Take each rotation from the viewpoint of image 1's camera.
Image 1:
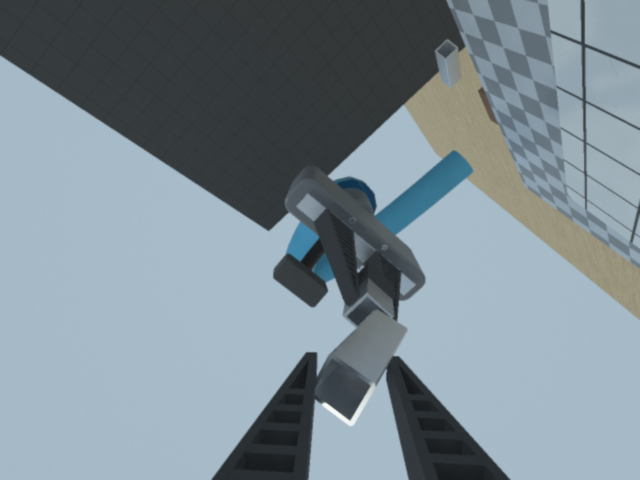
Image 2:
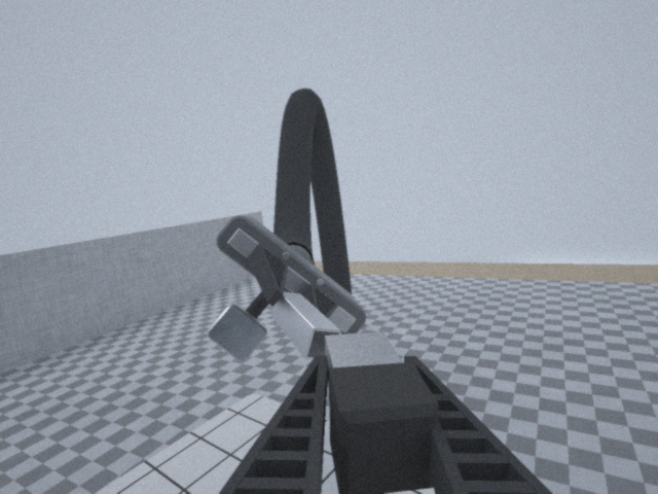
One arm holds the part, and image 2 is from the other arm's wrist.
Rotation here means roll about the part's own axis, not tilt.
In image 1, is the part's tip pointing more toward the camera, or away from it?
away
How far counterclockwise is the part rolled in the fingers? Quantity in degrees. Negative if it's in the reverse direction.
-25.1
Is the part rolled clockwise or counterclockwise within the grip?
clockwise
